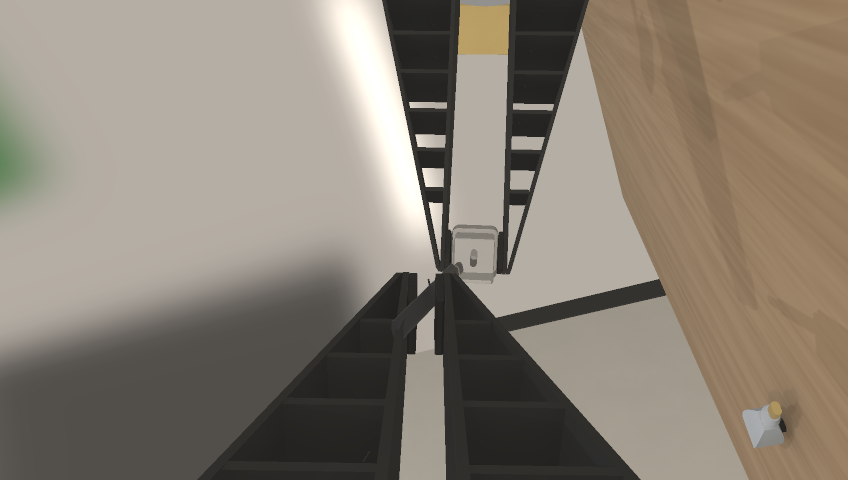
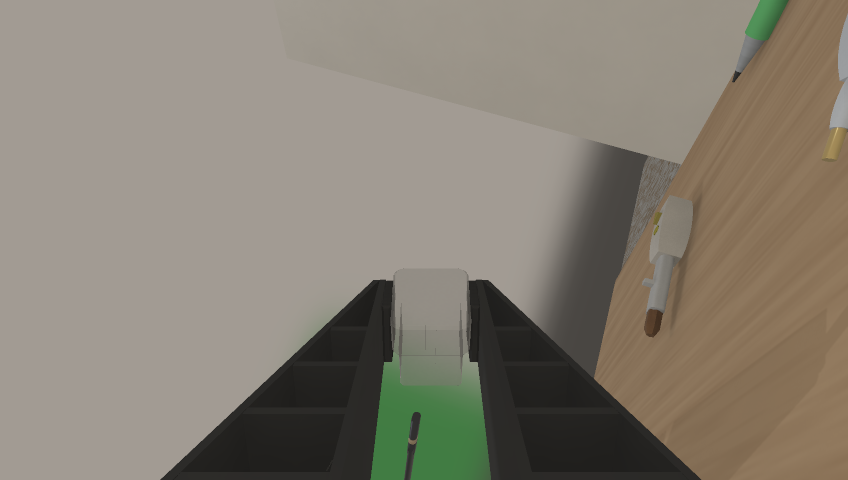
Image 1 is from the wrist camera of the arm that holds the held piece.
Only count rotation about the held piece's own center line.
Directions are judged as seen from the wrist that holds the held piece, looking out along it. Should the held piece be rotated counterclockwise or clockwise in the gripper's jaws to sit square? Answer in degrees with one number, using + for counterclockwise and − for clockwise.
-13.2

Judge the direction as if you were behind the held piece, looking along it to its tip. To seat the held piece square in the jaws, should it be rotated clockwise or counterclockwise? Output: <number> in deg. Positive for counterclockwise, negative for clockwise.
-13.2
